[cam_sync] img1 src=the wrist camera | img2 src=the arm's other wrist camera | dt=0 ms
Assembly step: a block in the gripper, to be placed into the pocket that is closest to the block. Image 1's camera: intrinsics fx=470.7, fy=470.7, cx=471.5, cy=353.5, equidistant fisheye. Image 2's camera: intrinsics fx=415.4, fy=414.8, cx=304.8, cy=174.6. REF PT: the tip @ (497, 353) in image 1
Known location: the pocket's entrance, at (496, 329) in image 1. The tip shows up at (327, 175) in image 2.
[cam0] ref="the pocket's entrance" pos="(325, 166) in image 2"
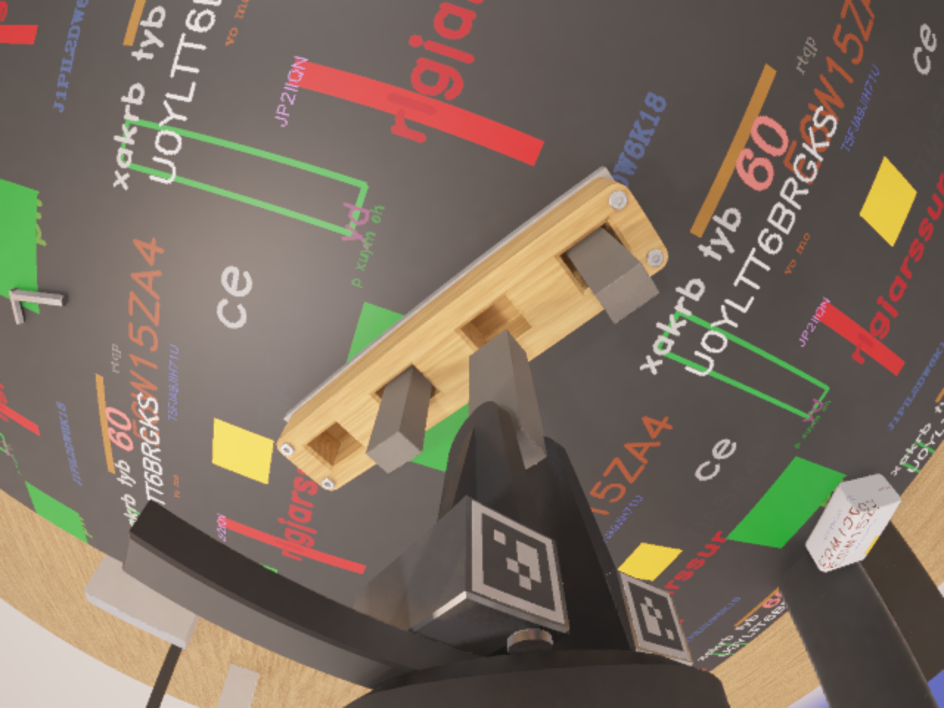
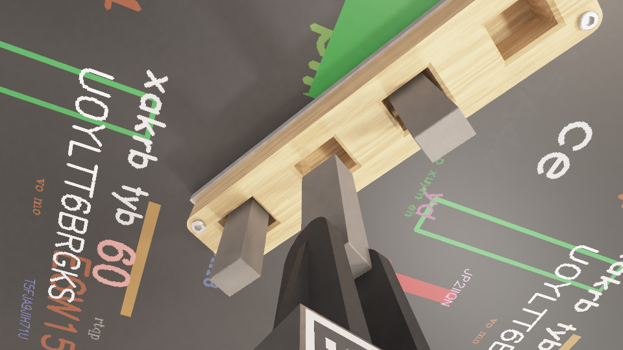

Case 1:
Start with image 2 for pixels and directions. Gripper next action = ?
Move the block 2.8 mm away from the viewer. Then guide it straight in.

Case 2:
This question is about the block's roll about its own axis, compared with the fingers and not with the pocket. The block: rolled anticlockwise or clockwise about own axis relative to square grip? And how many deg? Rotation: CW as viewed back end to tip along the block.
clockwise, 13.7 degrees

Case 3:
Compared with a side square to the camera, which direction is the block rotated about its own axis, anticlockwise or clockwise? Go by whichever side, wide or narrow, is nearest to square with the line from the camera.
anticlockwise
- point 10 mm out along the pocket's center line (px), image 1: (497, 341)
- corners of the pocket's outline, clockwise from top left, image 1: (459, 330), (505, 296), (532, 329), (487, 361)
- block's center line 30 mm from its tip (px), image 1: (502, 401)
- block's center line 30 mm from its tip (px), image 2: (331, 218)
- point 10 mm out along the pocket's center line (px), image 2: (326, 177)
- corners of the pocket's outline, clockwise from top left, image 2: (293, 167), (333, 137), (357, 166), (317, 193)
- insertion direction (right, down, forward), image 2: [0.00, -0.45, 0.89]
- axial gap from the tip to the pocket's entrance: 13.5 mm
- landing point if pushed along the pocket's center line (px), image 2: (325, 160)
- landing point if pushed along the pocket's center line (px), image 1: (496, 336)
